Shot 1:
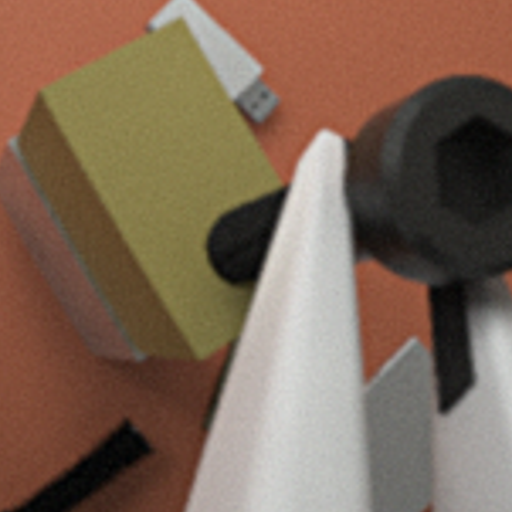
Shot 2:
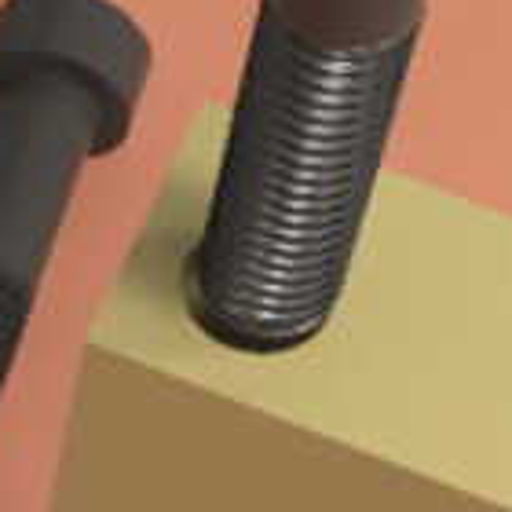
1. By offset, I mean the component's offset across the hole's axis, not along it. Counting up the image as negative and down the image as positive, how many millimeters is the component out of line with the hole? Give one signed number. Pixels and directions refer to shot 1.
-0.8 mm
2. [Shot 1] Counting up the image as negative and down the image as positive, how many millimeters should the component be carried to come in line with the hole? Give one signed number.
+0.8 mm
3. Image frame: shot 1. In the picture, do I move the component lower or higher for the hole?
Move it lower in the picture.
